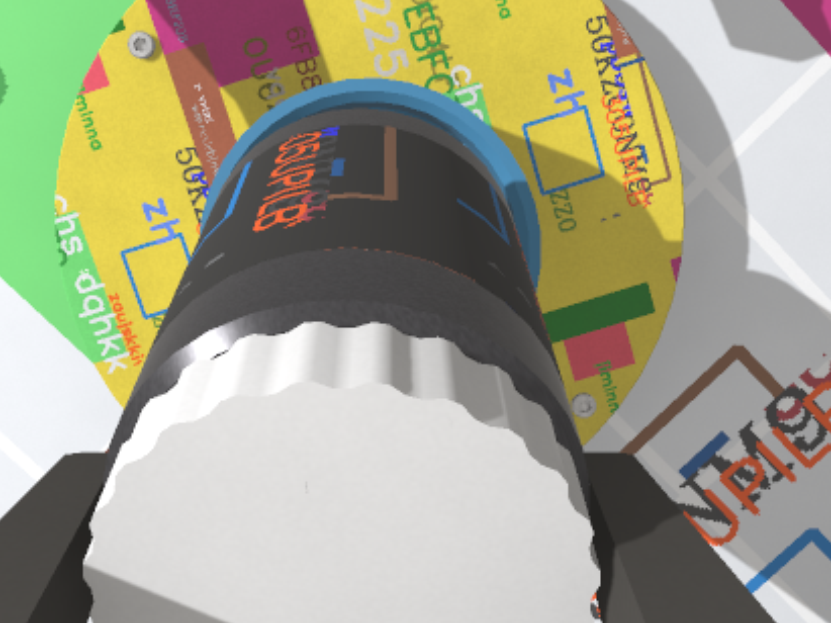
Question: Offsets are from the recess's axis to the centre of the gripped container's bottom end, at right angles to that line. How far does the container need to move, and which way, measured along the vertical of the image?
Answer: 1 mm toward the bottom
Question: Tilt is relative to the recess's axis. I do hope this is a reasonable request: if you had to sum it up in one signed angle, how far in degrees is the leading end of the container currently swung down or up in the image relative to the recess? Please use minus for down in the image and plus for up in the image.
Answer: +19°
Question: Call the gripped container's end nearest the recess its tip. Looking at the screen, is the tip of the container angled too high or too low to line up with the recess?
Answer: Too high
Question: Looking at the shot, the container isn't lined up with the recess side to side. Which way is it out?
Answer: Left
